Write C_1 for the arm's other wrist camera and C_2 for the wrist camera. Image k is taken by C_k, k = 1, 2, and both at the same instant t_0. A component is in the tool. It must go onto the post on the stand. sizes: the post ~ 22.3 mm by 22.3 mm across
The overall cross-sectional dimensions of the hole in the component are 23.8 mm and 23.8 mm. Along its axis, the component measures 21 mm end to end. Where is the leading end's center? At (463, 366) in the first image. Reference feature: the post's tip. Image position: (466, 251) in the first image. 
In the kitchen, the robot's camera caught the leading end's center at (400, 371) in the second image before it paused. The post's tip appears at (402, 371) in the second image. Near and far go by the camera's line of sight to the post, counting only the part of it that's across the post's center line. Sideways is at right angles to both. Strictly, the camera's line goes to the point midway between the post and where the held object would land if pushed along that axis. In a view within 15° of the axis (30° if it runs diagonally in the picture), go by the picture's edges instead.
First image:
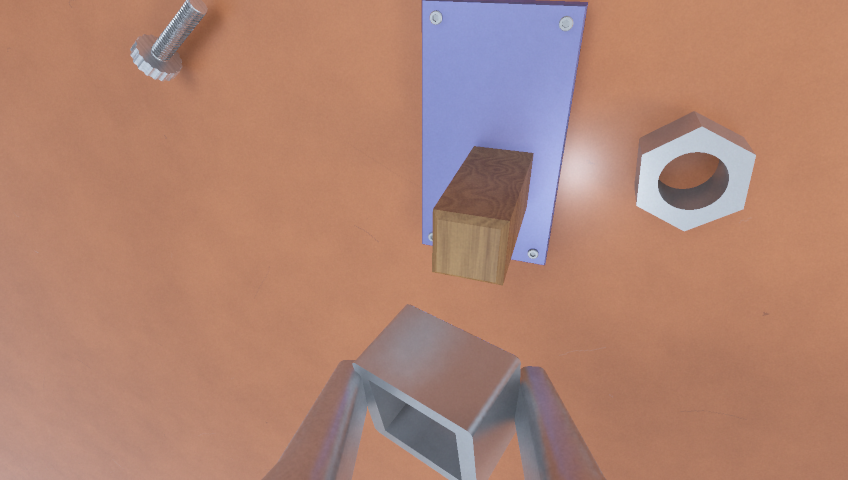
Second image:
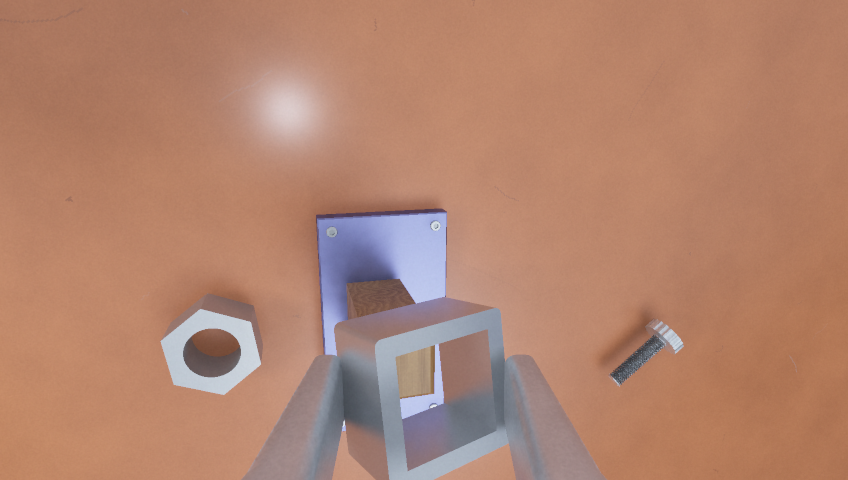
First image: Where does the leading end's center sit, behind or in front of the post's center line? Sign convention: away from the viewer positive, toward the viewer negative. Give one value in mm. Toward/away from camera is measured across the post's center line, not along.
14.5
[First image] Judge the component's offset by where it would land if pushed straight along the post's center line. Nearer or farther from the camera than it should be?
farther
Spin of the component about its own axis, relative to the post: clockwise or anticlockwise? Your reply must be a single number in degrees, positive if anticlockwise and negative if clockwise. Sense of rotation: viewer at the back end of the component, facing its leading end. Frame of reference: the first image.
1
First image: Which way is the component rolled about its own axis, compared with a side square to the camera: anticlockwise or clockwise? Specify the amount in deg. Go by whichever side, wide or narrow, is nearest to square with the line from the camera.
22° anticlockwise
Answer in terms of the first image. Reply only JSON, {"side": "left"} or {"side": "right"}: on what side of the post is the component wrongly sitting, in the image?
{"side": "right"}
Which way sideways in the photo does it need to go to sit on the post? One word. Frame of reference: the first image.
left
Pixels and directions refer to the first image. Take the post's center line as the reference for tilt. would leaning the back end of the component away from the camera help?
no
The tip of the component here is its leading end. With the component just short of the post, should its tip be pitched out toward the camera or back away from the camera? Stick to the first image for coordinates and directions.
Back away from the camera
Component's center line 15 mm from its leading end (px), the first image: (430, 412)
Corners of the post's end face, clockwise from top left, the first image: (437, 219), (500, 229), (495, 282), (436, 271)
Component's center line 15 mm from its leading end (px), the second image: (434, 388)
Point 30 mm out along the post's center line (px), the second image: (428, 429)
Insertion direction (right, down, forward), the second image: [-0.26, -0.25, 0.93]
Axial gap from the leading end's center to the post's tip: 28.2 mm
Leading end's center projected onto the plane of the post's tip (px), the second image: (380, 325)
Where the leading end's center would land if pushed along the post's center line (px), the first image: (485, 300)
